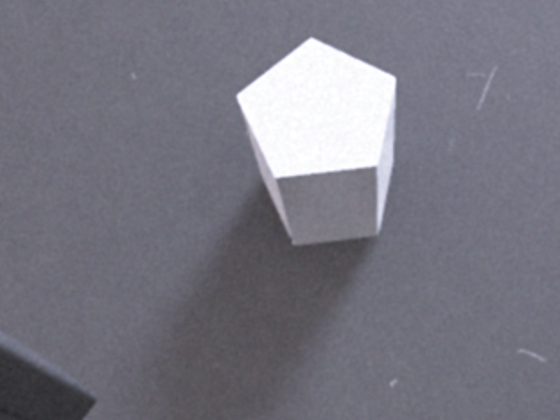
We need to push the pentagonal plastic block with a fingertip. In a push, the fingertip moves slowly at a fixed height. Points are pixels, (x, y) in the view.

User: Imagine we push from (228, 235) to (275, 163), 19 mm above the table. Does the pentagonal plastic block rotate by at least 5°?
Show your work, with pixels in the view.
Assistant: In the view, it goes mostly up.
The center of mass is at (325, 152). Projected to the push's height, it's at (325, 157).
The push's line passes left of the center of mass.
Pushing up, left of the center of mass, turns it clockwise.
Answer: Yes
